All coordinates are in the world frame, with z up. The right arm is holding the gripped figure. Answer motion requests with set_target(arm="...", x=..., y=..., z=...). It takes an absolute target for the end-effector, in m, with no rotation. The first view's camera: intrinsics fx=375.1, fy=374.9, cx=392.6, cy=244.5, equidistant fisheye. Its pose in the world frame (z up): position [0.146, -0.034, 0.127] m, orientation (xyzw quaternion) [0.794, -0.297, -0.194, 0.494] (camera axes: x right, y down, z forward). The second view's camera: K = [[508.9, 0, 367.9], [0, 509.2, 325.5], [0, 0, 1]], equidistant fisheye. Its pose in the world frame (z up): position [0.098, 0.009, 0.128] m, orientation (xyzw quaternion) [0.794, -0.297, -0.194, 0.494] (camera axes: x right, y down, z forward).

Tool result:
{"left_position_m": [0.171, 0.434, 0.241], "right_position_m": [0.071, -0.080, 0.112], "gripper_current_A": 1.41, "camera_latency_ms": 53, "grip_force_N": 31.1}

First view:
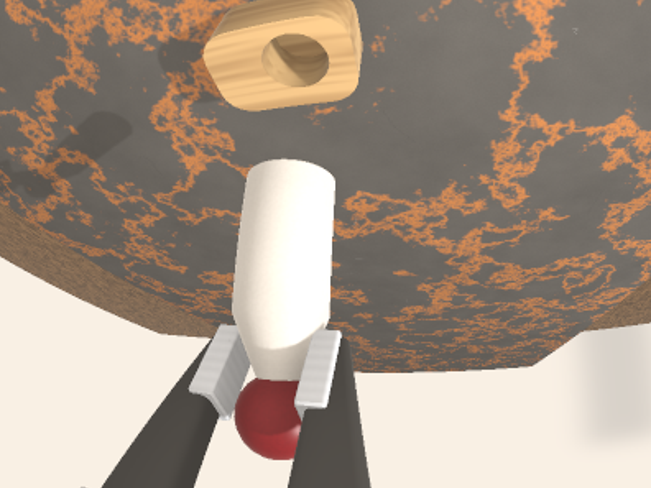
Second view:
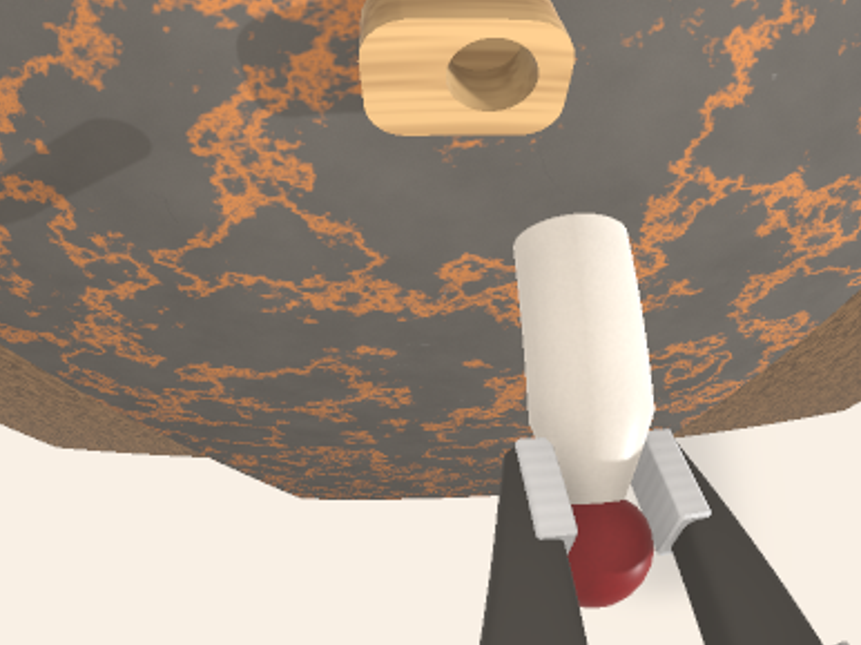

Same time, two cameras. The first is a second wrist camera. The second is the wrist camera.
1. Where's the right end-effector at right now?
[0.071, -0.080, 0.112]
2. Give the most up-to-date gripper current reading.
1.41 A
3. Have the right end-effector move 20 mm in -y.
set_target(arm="right", x=0.071, y=-0.100, z=0.112)
